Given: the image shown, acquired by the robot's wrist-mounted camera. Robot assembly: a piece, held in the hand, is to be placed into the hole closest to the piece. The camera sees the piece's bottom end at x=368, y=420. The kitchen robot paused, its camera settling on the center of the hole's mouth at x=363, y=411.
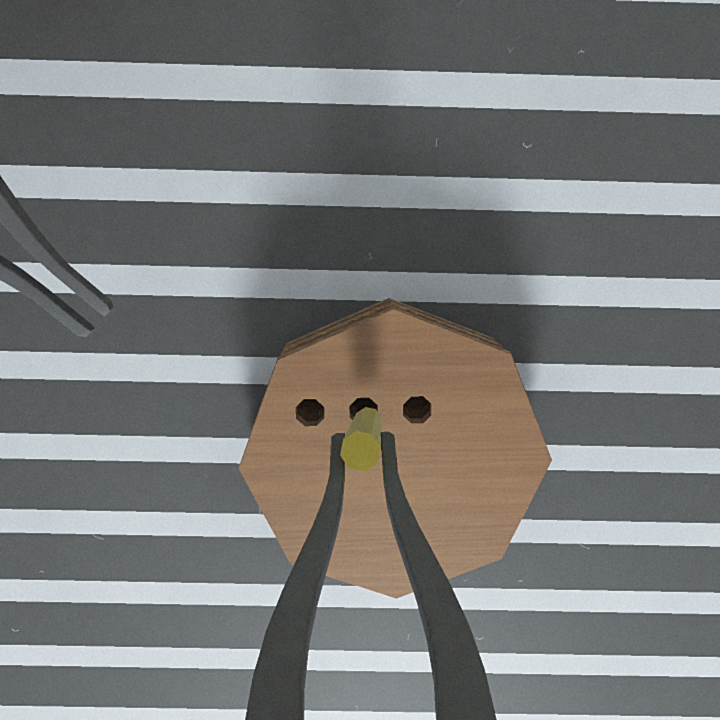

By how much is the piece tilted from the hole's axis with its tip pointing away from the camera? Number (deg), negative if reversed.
14

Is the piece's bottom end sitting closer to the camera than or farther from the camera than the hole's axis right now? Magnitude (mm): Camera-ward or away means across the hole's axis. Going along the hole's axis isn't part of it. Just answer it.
1.2 mm farther

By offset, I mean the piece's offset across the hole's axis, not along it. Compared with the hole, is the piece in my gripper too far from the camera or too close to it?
It's too far from the camera.

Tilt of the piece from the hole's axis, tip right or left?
Right

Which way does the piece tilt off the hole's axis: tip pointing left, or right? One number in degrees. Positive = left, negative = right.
-2
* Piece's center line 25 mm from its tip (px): x=366, y=429
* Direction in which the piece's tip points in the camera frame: [0.05, 0.00, 1.00]
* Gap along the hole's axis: 8.2 mm
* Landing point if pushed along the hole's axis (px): x=367, y=413
